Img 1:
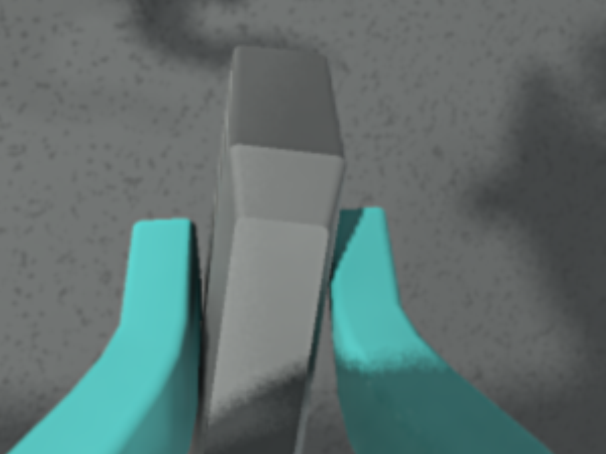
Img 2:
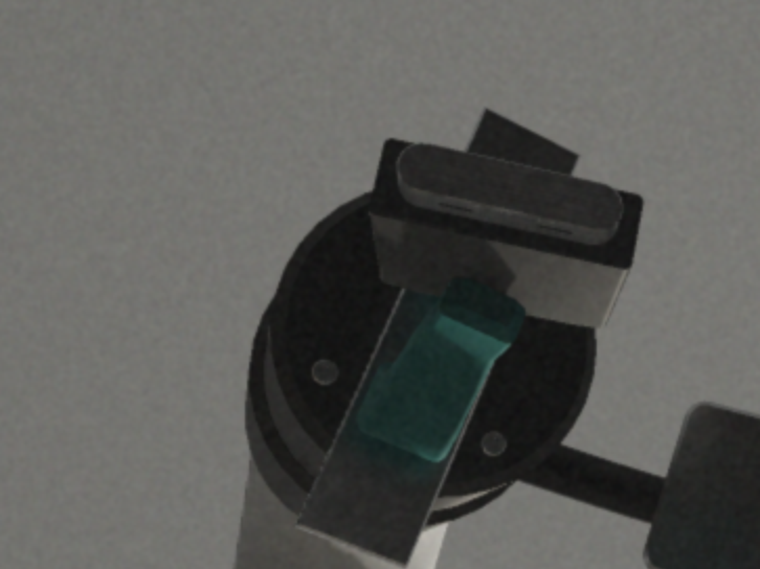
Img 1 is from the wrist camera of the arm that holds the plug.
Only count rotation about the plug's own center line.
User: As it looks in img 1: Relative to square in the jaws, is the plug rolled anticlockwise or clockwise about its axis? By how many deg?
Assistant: clockwise, 10.8 deg
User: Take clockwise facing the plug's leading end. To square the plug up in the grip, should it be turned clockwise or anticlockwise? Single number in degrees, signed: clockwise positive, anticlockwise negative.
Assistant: +10.8
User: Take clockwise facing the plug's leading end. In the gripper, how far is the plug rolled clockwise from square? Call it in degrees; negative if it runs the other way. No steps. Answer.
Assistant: -10.8
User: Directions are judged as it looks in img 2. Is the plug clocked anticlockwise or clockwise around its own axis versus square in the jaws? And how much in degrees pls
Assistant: anticlockwise, 10.8 deg
